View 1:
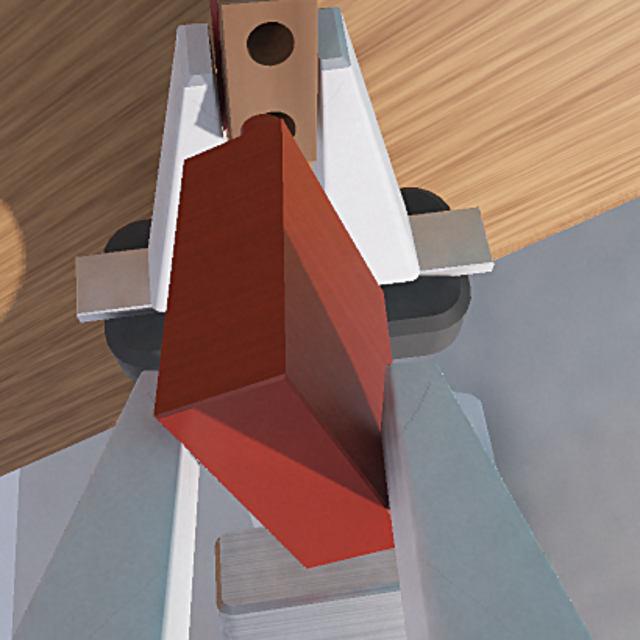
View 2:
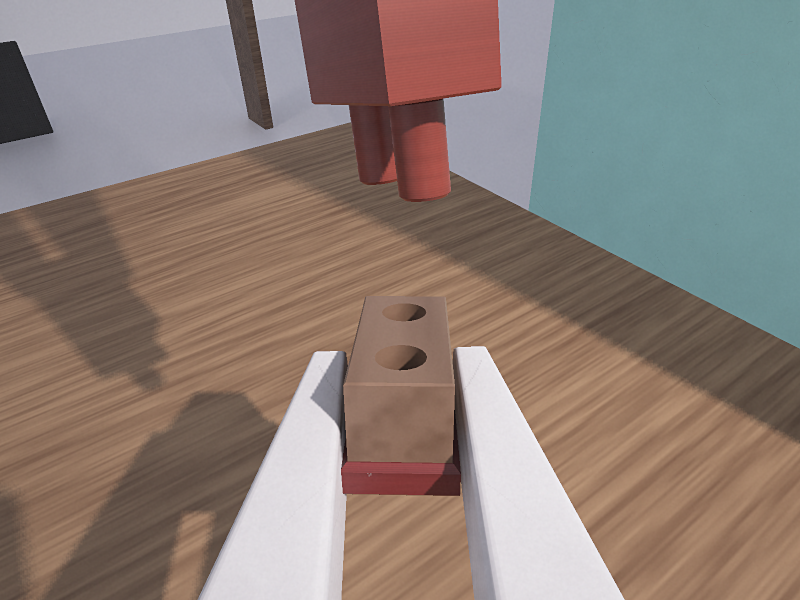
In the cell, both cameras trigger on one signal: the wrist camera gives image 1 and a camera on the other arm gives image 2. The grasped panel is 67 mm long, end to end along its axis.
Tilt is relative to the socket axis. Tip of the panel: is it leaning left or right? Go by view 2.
Right.
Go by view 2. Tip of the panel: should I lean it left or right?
Left.
